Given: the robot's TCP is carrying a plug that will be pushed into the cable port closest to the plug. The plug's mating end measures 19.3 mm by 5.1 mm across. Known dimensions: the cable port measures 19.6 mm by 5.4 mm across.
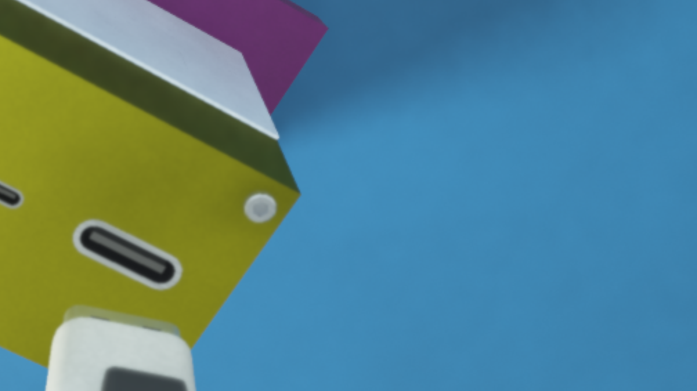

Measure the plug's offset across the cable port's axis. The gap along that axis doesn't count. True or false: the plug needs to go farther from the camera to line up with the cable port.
False
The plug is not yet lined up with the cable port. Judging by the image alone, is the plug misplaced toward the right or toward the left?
Toward the left
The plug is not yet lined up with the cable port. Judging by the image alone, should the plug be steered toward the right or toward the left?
Toward the right
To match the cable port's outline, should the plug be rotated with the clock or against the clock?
with
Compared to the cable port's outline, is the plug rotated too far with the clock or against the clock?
against
